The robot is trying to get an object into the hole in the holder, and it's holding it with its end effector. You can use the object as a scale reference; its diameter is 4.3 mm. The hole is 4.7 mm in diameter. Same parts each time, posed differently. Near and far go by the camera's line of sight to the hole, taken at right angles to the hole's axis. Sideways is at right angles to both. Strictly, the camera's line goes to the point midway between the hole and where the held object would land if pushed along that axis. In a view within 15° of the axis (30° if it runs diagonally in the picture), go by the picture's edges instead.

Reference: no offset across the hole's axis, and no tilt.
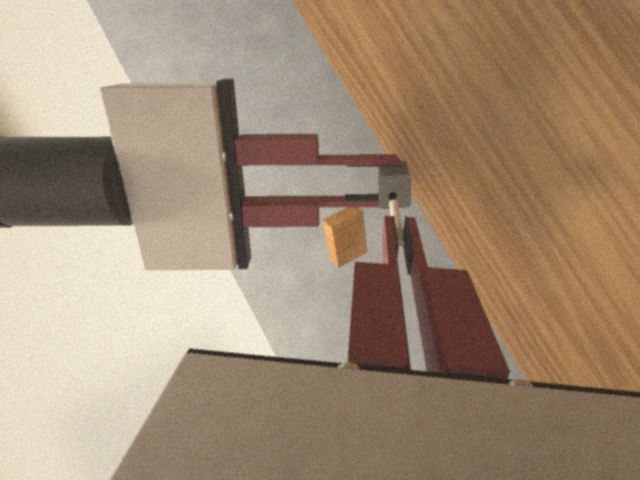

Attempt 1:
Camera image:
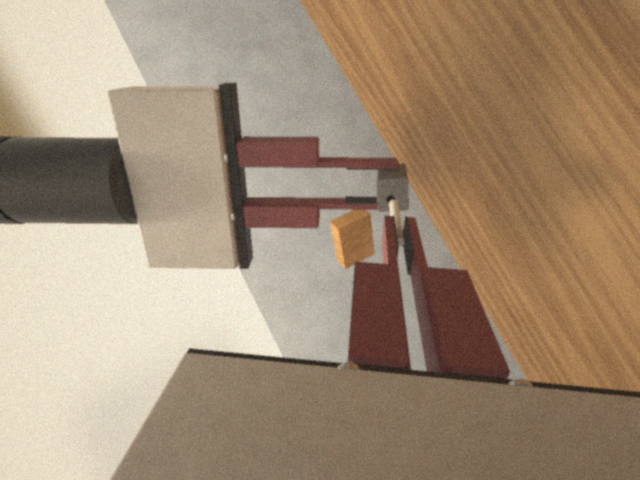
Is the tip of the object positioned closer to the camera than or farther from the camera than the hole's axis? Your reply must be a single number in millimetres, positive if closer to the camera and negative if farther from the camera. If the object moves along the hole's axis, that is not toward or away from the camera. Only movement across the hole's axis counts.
2
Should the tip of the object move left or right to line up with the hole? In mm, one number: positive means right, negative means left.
-2
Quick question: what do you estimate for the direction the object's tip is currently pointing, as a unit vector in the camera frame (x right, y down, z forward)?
[0.10, -0.46, 0.88]

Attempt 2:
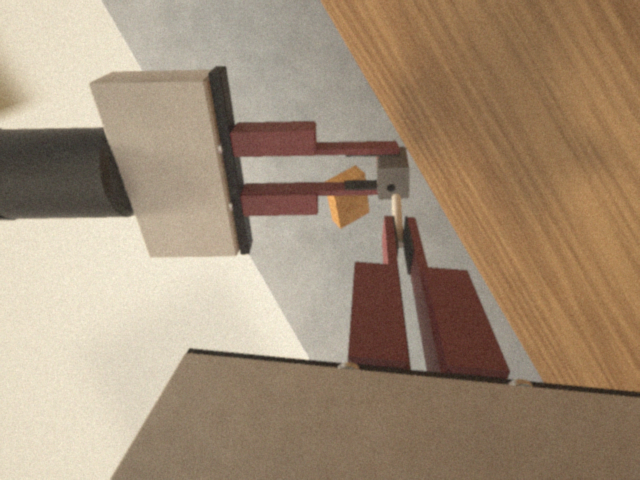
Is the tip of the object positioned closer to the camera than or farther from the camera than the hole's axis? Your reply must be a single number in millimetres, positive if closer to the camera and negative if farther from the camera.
1
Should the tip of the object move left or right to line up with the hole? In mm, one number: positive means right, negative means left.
-2
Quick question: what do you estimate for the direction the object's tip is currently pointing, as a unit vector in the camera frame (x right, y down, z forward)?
[0.13, -0.55, 0.83]

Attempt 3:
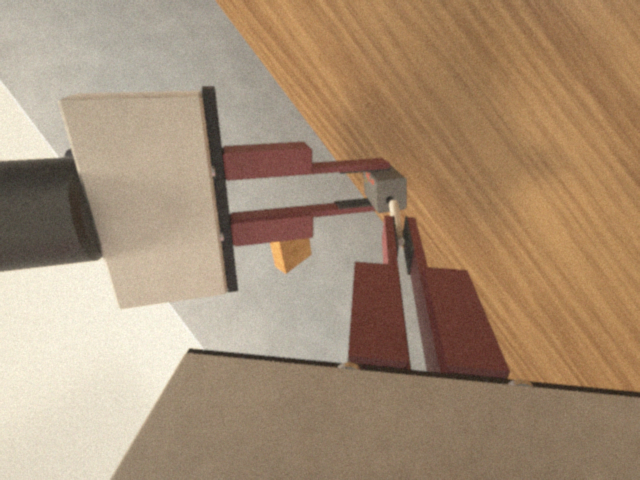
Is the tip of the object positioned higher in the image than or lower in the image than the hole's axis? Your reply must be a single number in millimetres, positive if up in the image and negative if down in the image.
2
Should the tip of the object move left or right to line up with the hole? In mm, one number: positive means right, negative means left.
2
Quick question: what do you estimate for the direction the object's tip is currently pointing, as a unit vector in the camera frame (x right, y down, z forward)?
[0.10, -0.46, 0.88]

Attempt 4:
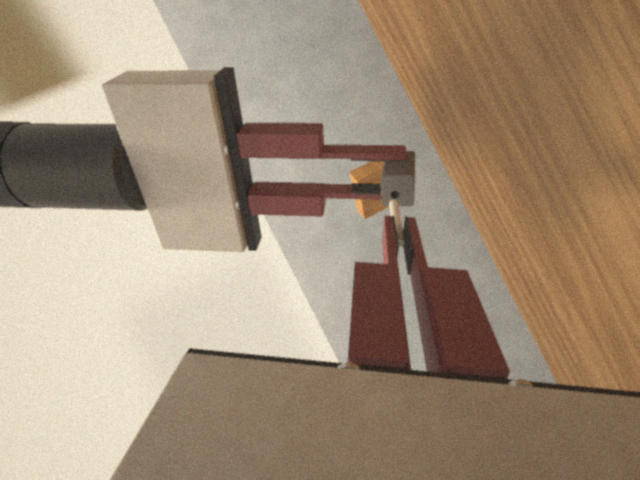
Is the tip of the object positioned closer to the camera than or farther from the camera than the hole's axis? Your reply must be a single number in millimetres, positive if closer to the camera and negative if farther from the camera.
-1
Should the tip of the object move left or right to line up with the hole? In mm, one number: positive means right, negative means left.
0
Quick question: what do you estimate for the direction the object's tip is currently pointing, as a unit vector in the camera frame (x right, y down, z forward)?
[0.10, -0.46, 0.88]

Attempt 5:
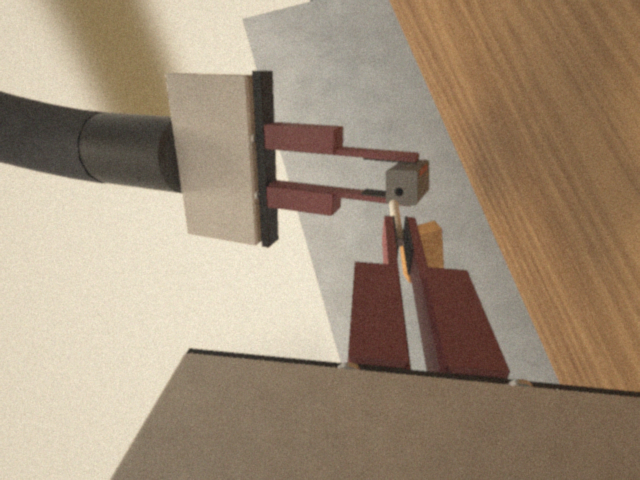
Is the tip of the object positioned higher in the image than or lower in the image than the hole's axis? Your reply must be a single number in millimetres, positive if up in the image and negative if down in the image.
-4
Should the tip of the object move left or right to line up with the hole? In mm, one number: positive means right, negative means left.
0
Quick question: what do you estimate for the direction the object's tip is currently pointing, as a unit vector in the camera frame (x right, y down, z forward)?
[0.10, -0.46, 0.88]

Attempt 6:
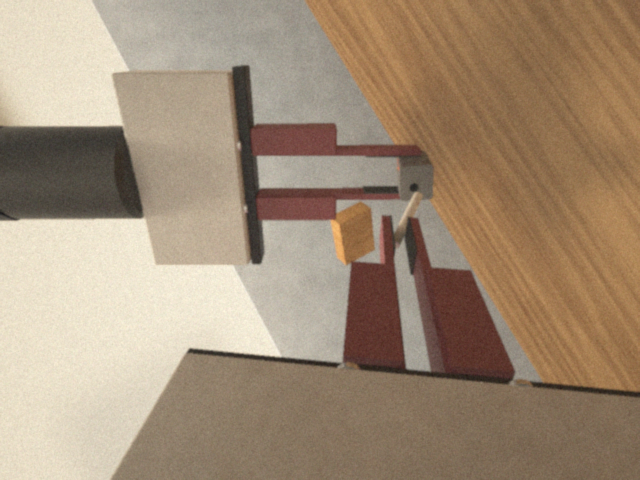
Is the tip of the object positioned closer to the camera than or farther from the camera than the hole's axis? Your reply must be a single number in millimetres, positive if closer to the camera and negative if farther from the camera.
-2
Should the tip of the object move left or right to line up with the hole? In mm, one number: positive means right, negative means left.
-1
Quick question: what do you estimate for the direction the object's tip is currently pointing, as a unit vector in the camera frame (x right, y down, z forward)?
[0.40, -0.56, 0.72]
